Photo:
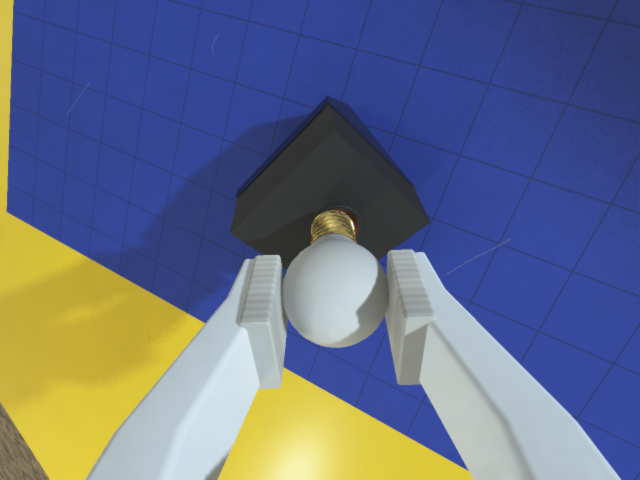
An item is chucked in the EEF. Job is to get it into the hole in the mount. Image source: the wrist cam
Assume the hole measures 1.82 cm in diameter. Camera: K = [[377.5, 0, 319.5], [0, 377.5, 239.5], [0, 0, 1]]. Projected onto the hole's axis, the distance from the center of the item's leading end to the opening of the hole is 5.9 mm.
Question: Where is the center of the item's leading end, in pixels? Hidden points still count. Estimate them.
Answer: (332, 227)
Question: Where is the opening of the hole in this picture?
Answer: (337, 227)
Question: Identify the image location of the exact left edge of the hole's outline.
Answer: (315, 230)
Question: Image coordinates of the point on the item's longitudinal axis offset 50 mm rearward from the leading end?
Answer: (336, 324)
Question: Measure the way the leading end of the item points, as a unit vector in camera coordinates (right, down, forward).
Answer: [0.01, -0.57, 0.82]
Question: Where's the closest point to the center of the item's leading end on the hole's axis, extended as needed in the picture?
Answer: (338, 236)
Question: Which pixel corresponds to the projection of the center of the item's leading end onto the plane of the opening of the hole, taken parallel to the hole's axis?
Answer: (331, 218)
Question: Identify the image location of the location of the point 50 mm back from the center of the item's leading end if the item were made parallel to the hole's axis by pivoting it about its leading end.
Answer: (346, 332)
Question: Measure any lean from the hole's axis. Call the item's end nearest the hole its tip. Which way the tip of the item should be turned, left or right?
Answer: It should be turned to the left.
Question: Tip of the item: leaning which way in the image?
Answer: Right
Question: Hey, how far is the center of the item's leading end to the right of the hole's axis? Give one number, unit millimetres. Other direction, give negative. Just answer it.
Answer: -2
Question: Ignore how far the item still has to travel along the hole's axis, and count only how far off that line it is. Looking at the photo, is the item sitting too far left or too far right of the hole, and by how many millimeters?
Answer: Too far left, 2 mm
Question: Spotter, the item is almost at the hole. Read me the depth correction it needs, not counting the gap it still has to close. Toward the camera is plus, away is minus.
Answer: -5 mm
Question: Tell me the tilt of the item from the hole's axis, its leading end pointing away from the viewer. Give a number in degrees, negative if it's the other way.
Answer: +4
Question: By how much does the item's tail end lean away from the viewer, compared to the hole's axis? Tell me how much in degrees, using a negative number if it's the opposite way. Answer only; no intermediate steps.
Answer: -4
